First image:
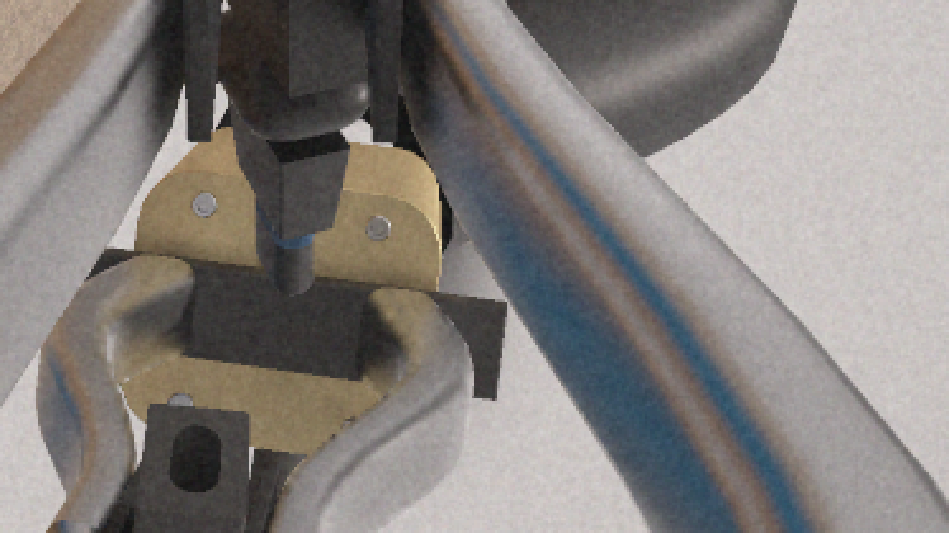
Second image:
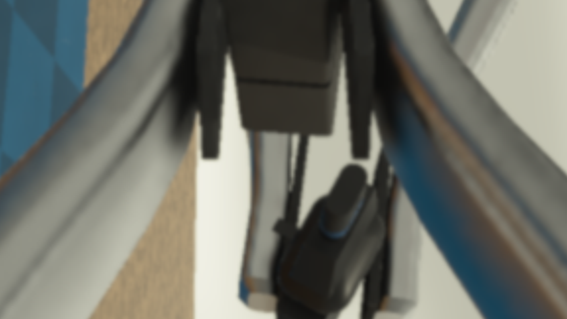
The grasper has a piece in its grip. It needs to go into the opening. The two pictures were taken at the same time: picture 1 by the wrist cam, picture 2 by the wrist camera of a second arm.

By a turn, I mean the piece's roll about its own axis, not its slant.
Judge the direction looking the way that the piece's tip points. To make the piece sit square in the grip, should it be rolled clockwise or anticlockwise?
clockwise
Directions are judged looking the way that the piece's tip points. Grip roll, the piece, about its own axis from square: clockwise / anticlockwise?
anticlockwise
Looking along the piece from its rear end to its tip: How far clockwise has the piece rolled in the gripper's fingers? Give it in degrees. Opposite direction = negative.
-21
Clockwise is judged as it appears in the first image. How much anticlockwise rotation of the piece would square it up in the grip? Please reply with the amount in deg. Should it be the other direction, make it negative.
-21
